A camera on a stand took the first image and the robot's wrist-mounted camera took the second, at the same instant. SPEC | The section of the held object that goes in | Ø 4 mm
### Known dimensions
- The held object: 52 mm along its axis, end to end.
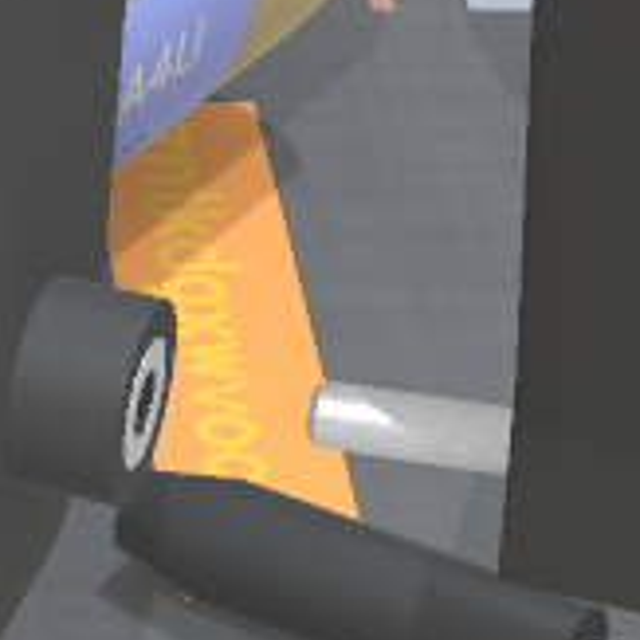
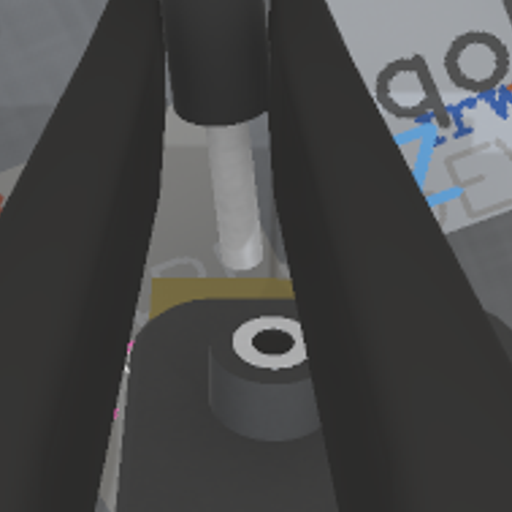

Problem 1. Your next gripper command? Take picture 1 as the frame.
Tilt the held object's rear end 5° toward the bottom of the picture and 4° nearer to the camera, pivoting on its tip. Shift the held object 1.7 mm toward the bottom of the picture and 2.5 mm nearer to the camera. Then guide it straight in.
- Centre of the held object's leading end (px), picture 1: [310, 412]
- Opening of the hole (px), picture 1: [144, 403]
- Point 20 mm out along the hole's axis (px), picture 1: [470, 477]
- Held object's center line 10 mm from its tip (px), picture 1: [477, 436]
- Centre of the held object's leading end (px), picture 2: [243, 262]
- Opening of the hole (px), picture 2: [273, 342]
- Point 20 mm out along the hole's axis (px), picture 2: [276, 167]
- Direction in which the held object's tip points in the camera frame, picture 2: [0.11, 0.91, 0.41]
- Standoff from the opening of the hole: 9.4 mm
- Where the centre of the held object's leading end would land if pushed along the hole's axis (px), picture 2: [242, 341]
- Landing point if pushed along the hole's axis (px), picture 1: [159, 378]
